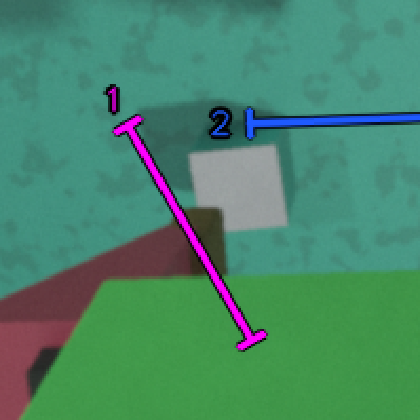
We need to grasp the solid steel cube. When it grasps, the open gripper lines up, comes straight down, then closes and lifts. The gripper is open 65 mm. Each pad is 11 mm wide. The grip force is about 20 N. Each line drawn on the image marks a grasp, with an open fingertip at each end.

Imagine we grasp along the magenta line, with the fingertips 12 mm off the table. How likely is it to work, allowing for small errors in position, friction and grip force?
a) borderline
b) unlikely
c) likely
b
